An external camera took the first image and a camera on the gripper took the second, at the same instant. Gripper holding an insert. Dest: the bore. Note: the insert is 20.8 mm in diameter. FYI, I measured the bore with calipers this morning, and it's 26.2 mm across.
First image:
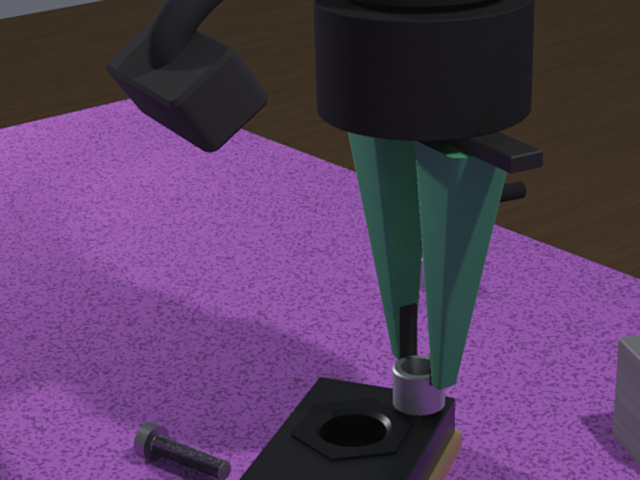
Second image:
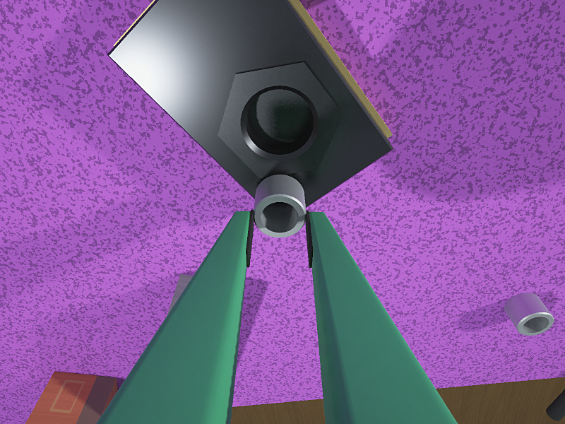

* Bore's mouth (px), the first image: (353, 426)
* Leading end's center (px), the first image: (419, 402)
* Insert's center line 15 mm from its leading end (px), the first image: (418, 368)
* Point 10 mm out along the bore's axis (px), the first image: (352, 404)
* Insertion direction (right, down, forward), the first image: [0.03, 0.92, 0.38]
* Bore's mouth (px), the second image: (279, 125)
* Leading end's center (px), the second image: (279, 196)
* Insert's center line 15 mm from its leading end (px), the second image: (279, 216)
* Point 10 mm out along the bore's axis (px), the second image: (279, 135)
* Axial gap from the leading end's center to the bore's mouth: 2 mm
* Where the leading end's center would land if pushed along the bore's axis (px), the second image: (279, 194)
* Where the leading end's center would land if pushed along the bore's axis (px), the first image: (419, 405)
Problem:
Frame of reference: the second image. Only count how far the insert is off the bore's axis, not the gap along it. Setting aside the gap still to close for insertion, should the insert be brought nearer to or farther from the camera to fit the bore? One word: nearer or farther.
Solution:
nearer
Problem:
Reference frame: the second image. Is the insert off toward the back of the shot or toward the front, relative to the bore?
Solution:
Toward the back
